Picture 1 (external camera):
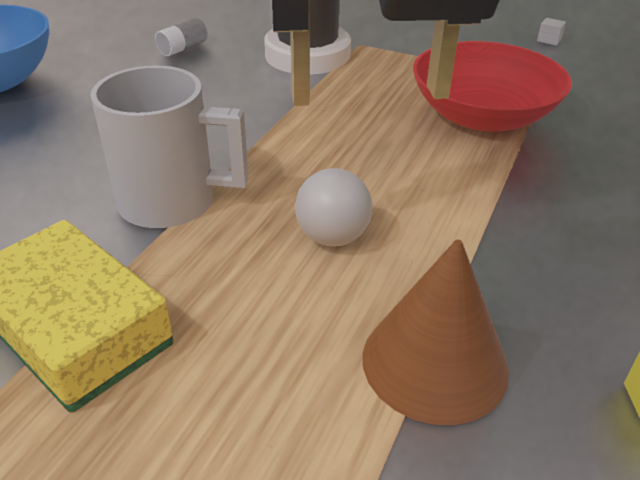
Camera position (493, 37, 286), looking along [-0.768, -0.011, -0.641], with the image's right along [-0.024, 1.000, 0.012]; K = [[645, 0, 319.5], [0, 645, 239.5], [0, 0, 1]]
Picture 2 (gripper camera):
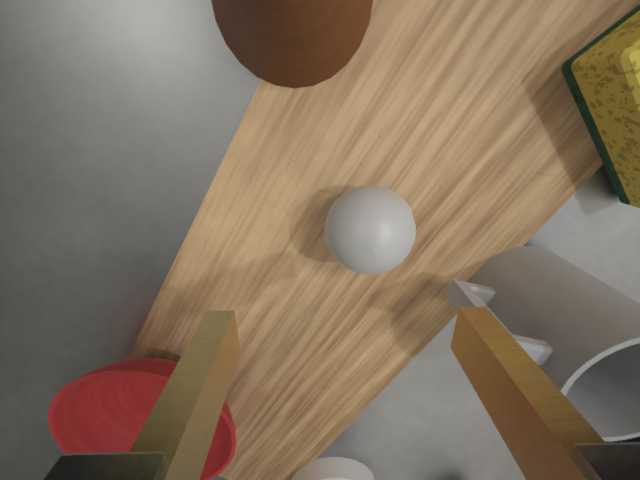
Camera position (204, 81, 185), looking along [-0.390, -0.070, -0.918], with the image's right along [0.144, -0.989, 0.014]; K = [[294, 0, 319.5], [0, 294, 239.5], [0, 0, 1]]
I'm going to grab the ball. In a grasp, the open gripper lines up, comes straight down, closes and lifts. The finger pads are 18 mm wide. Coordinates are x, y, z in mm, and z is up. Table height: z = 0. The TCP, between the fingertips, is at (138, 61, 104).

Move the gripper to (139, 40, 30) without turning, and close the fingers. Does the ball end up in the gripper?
Yes

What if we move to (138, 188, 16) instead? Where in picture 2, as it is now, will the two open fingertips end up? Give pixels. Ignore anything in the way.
(57, 206) and (184, 205)

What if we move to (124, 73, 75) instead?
(225, 307) and (390, 305)

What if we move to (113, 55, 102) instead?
(252, 377) and (445, 374)

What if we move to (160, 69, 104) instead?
(213, 270) and (451, 267)

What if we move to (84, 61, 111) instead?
(228, 449) and (417, 445)

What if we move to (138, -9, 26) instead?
(385, 254) and (508, 253)

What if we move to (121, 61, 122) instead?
(222, 409) and (460, 404)

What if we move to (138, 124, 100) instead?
(54, 303) and (273, 299)
